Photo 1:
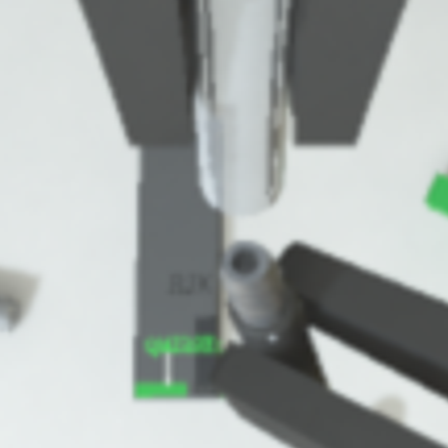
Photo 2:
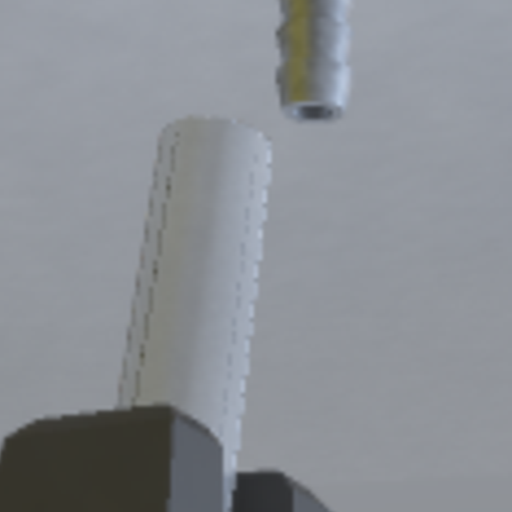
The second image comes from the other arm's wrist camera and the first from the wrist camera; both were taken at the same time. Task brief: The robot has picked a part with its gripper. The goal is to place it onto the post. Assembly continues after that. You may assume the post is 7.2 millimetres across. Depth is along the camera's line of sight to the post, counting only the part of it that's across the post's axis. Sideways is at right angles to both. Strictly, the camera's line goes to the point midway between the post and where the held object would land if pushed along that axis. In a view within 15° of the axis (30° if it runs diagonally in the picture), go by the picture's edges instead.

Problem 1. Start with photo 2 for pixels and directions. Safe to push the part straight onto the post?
Not yet. Tilt the part's back end 4.2 degrees right and 6.9 degrees farther from the camera, pivoting on its leading end. Move the part 8.7 mm right and 5.9 mm closer to the camera. Then slide it straight on.
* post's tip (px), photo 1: (245, 261)
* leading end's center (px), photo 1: (242, 178)
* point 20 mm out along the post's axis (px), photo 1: (219, 200)
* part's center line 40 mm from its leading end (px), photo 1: (242, 25)
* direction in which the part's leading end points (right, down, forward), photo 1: [0.00, 0.45, 0.89]
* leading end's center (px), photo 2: (216, 141)
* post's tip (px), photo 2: (313, 112)
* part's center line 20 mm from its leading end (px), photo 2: (186, 358)
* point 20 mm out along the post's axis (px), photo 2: (308, 344)
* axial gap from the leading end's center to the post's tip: 0.8 mm
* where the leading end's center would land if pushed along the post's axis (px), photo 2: (216, 133)
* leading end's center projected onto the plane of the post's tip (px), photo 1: (243, 180)
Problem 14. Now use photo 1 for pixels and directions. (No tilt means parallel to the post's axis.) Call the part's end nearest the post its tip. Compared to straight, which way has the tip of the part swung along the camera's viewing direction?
Away from the camera
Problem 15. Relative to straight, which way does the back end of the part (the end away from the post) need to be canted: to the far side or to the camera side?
Far side
